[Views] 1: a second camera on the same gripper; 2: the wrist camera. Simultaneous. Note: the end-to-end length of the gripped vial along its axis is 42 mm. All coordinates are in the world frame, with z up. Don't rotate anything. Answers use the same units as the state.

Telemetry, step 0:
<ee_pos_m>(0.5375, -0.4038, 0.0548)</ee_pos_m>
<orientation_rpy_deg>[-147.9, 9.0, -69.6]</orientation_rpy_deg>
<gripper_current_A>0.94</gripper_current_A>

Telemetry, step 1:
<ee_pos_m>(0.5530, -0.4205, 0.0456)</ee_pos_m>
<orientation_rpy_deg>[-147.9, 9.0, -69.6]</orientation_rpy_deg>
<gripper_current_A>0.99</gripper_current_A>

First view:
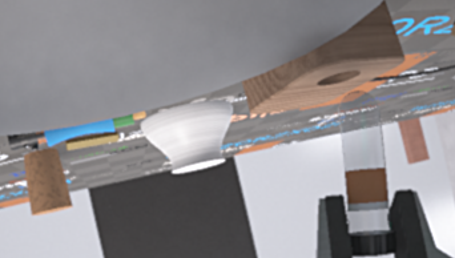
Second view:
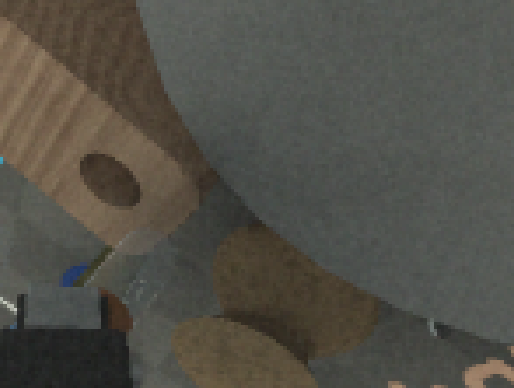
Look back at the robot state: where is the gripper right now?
(0.5530, -0.4205, 0.0456)
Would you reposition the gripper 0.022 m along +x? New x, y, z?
(0.5750, -0.4205, 0.0456)
